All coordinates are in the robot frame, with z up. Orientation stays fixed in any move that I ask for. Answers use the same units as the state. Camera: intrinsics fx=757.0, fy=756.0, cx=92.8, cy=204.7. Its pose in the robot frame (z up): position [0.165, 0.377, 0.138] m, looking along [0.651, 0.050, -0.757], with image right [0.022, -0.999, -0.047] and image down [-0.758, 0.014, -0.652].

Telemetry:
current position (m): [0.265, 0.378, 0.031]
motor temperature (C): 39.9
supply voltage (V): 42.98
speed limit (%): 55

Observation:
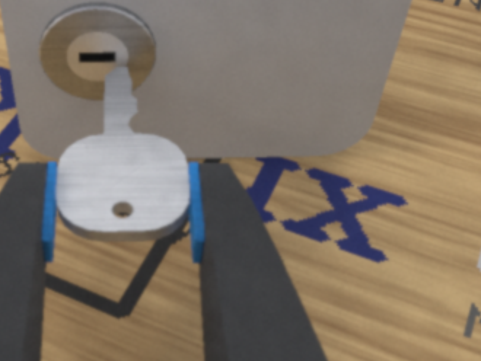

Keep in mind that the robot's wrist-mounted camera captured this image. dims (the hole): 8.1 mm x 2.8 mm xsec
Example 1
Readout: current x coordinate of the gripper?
0.265 m
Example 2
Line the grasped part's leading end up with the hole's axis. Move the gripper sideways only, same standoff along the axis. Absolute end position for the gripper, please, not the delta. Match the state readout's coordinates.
[0.265, 0.383, 0.034]
